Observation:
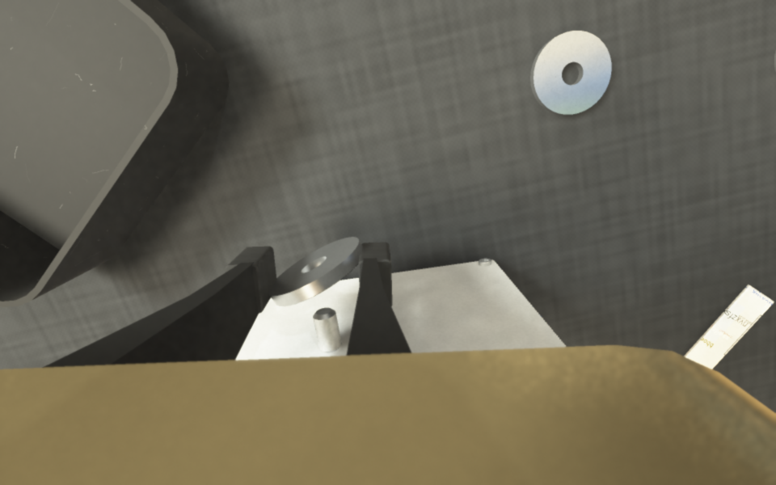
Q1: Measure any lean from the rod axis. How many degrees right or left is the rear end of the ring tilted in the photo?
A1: 19° left.

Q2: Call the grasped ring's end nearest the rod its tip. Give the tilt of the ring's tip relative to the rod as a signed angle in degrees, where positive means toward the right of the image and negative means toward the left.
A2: +19°

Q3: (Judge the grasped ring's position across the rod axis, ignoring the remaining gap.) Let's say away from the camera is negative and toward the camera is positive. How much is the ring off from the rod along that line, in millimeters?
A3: -3.5 mm

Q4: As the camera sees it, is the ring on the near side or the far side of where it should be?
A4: the far side

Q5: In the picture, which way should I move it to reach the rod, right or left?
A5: left

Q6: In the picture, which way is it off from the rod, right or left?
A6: right
